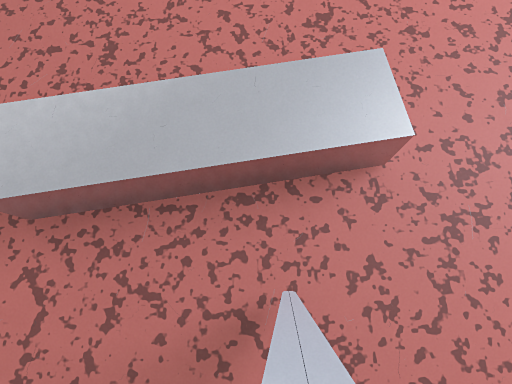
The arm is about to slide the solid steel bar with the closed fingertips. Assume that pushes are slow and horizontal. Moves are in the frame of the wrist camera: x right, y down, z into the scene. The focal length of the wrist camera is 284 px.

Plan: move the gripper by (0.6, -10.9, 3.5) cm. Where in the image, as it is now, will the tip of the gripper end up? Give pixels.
(293, 66)

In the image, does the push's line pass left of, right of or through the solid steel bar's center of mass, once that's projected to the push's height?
Right of it

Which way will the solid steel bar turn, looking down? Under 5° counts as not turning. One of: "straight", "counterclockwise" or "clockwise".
counterclockwise
